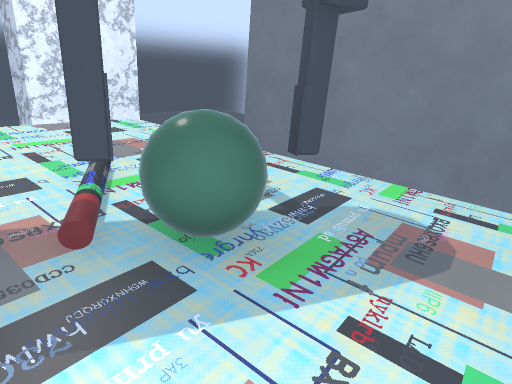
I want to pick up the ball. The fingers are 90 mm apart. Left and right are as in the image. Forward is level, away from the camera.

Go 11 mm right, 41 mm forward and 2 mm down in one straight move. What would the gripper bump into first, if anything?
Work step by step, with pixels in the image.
Path of the gripper's tip: (211, 155) to (238, 144)
Height above the table: 52 mm to 50 mm
After 25 mm, a finger hits the ball at (145, 147).
Answer: The ball
